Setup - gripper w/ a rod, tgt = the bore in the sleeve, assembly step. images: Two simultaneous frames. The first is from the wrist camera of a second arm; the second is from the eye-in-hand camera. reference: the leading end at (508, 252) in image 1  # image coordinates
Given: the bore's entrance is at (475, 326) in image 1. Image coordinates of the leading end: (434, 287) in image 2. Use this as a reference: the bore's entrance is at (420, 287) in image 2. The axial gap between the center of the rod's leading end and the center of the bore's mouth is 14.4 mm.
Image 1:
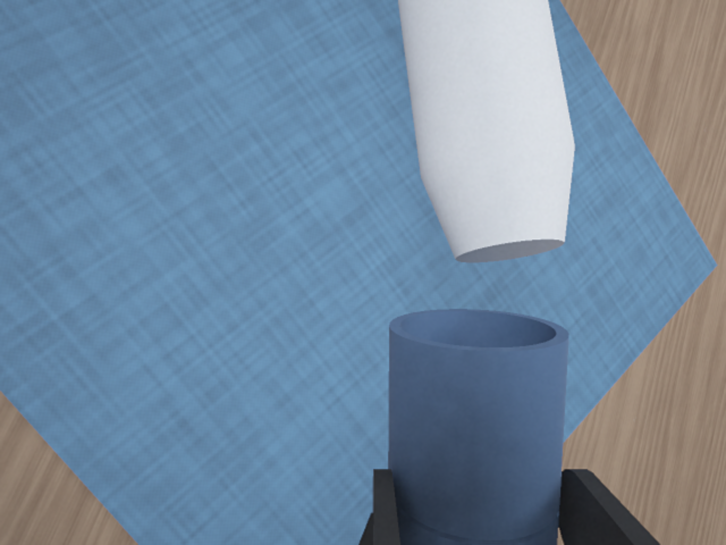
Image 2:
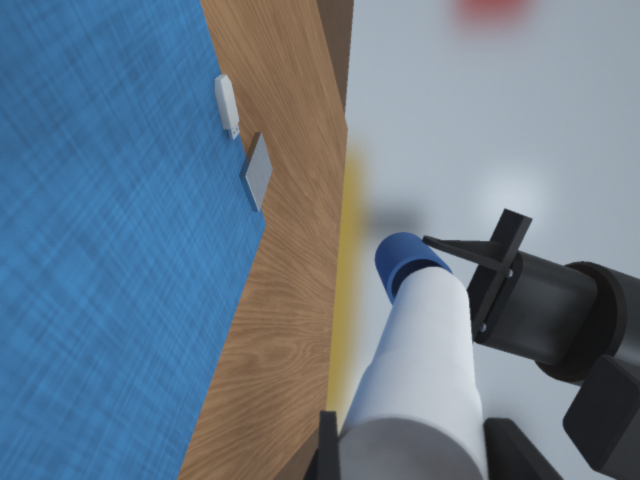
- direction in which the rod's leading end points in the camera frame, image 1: [0.10, 0.98, -0.16]
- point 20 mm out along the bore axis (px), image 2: (431, 302)
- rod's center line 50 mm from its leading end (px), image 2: (426, 336)
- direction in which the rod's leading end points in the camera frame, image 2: [0.30, -0.23, 0.93]
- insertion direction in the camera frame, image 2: [0.01, -0.23, 0.97]
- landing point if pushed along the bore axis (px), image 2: (426, 277)
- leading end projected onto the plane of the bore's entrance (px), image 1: (505, 326)
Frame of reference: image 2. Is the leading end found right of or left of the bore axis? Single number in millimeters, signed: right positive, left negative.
2.3
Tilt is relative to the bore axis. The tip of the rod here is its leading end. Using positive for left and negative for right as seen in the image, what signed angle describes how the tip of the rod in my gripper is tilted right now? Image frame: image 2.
-17°
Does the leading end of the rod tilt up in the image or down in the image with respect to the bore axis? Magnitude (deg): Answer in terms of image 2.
0 degrees
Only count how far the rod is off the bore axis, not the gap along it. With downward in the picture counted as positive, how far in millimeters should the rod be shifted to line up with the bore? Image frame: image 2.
+5.2 mm
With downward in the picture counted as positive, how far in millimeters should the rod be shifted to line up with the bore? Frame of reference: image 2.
+5.2 mm
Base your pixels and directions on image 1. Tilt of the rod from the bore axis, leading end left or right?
right
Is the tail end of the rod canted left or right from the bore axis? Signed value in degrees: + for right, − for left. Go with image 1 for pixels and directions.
-10
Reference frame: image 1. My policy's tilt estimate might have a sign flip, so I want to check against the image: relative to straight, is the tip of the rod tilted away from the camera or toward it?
The tip is tilted toward the camera.
